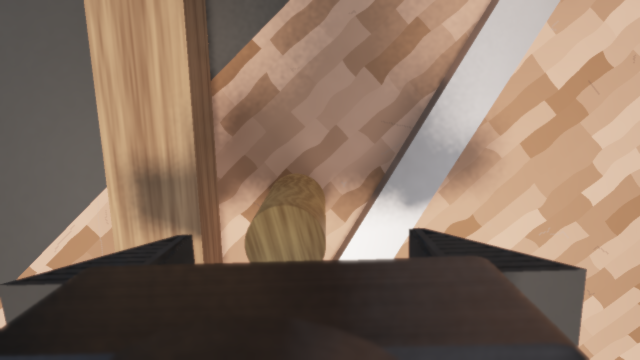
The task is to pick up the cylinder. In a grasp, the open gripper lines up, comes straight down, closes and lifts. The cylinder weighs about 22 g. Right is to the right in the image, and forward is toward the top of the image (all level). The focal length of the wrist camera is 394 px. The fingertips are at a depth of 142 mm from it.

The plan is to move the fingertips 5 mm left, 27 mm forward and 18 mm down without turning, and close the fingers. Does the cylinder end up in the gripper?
No
